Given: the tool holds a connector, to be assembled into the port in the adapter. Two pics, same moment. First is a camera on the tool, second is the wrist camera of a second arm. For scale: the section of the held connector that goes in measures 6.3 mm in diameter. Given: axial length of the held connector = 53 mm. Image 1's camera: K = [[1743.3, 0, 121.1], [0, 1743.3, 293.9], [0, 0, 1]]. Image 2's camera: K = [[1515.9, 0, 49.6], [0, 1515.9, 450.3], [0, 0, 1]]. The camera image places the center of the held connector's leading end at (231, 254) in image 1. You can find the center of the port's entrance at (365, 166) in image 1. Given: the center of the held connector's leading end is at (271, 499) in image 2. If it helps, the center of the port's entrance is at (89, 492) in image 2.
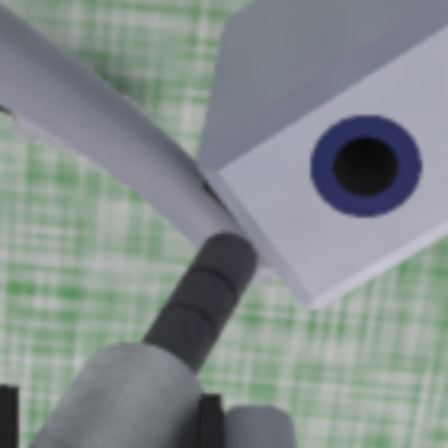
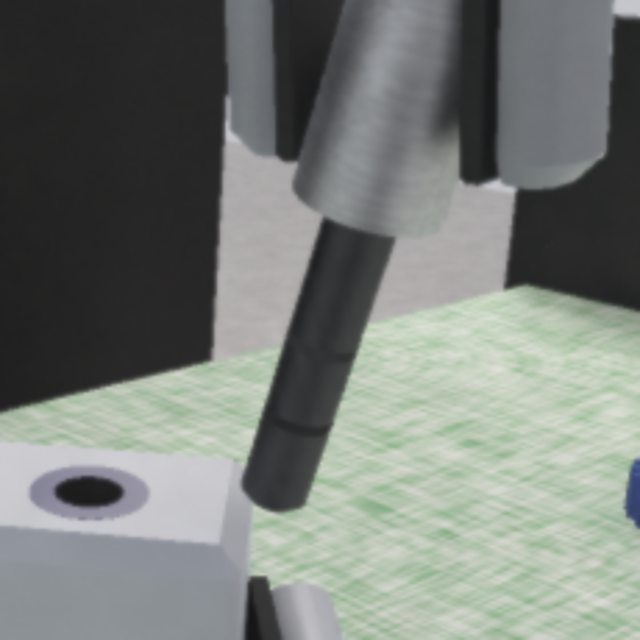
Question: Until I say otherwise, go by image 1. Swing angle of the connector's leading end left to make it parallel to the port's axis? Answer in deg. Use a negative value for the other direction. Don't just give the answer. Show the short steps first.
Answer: Leading end at (231, 254)
30 mm back along its center line: (142, 402)
If it were straight, that would be at (212, 396)
The difference has a component of 70.7 px left
At about 10.94 px/mm, that's 70.7 / 10.94 = 6.5 mm
Its rear end leans asin(6.5 / 30) = 13° that way, so its leading end points right
Answer: 13
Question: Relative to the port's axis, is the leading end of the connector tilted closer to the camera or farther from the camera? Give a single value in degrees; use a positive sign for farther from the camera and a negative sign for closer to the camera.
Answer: -3
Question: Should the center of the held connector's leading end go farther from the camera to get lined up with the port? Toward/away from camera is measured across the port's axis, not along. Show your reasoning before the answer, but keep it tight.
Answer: Image 1: leading end at (231, 254), port at (365, 166)
Image 2: leading end at (271, 499), port at (89, 492)
Let g be the gap along the axis, d the offset away from image 1's camera, and s the offset to the right in image 1
s ≈ -13.4 mm
In image 1 it looks 8.8 mm out along the axis: 0.38 g + 0.92 d + 0.09 s = 8.8
In image 2 it looks -0.4 mm out along the axis: 0.89 g + 0.31 d + 0.32 s = -0.4
Solving: g = 0.7 mm, d = 10.6 mm
Answer: No
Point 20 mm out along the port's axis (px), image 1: (368, 249)
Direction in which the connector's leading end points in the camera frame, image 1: [0.33, -0.47, 0.82]
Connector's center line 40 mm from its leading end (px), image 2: (405, 86)
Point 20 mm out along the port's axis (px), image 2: (92, 291)
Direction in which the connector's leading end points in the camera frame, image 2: [-0.19, 0.83, 0.52]
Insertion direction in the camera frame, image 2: [0.00, 0.91, 0.42]
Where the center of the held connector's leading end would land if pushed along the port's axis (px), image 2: (270, 505)
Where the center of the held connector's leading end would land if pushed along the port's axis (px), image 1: (231, 252)
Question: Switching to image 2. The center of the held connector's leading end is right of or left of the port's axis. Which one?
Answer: Right
